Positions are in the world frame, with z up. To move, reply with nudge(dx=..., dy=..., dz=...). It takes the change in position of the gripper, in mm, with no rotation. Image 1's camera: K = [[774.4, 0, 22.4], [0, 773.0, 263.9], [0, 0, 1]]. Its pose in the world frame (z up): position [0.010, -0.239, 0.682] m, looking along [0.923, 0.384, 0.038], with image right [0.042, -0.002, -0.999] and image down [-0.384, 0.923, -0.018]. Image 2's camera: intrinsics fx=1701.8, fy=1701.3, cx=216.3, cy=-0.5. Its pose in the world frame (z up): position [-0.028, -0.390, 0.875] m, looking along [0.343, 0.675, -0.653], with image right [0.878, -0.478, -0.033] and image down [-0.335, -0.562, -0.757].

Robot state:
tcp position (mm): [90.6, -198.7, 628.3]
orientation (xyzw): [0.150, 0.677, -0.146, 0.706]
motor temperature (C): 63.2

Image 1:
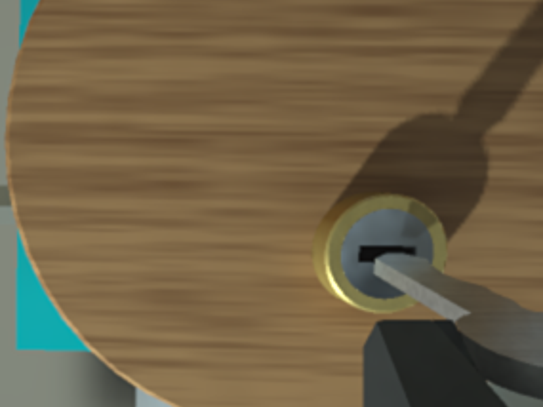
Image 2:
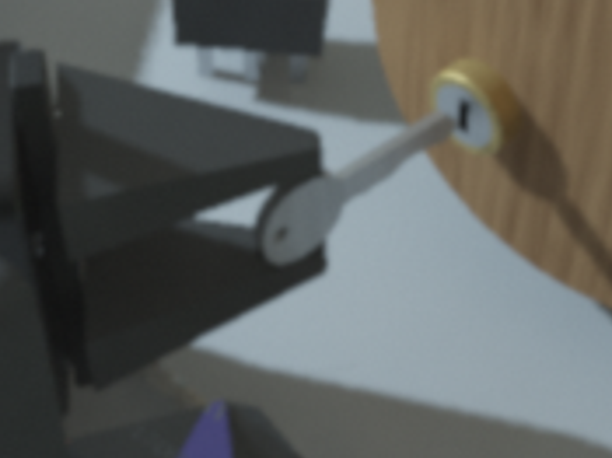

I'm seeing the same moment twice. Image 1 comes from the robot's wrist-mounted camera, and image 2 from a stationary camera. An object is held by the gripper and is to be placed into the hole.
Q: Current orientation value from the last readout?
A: [0.150, 0.677, -0.146, 0.706]

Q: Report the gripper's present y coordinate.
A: -198.7

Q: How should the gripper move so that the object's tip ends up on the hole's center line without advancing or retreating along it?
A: nudge(dx=0.2, dy=-0.7, dz=0.0)
